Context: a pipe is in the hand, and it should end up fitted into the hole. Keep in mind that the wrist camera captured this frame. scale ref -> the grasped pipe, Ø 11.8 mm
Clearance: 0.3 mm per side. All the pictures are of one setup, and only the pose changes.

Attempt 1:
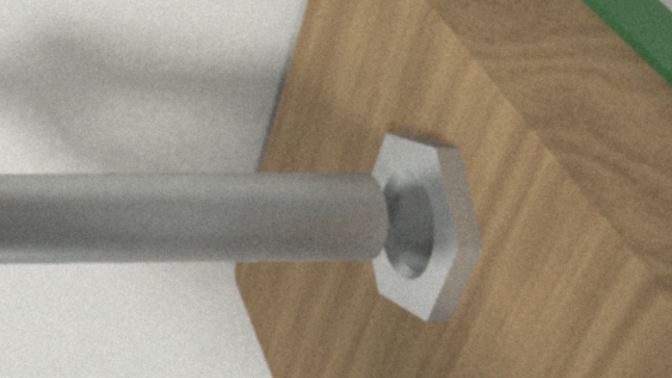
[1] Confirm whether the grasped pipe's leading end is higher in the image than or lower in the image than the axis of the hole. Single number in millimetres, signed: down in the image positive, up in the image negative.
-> -1.1
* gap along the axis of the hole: 4.7 mm

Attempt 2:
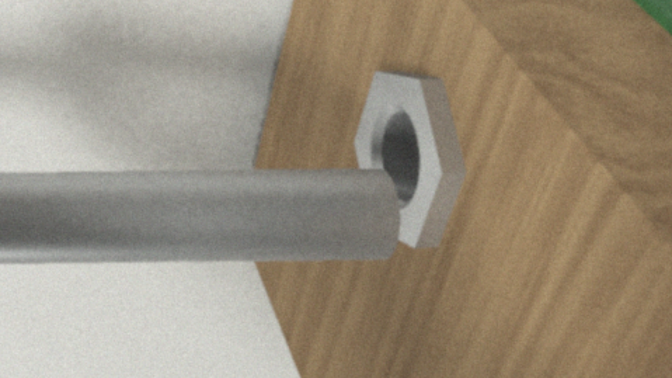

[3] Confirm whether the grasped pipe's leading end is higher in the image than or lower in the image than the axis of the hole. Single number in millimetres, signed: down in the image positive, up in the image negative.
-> 7.6
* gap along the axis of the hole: 6.1 mm

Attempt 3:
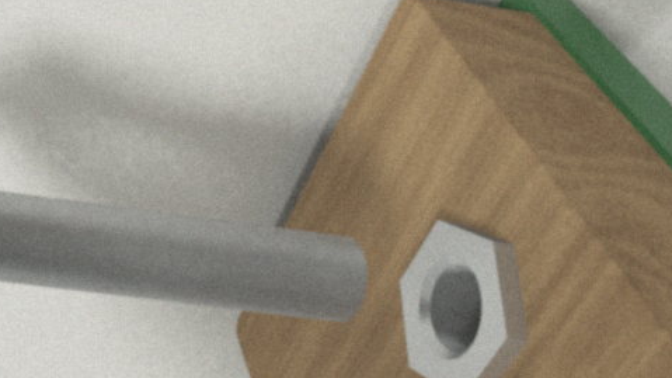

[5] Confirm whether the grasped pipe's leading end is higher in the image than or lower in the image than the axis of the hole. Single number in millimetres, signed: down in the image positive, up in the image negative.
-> -2.2
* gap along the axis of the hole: 17.7 mm

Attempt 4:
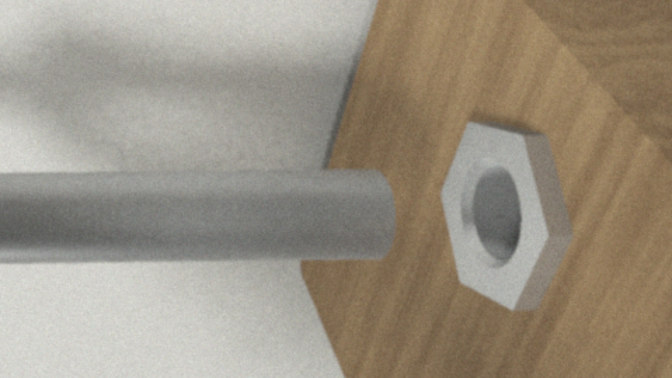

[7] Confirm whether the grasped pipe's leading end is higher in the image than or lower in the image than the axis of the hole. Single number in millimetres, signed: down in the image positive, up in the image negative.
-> 0.0
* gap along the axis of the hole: 15.5 mm

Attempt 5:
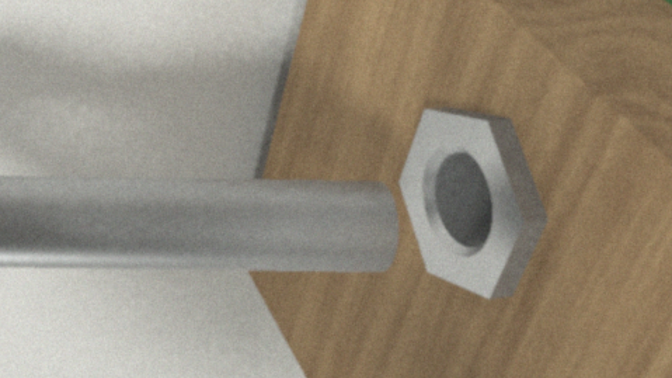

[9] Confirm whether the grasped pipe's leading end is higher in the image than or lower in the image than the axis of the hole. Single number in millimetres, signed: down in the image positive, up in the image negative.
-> 2.2
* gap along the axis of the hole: 10.0 mm
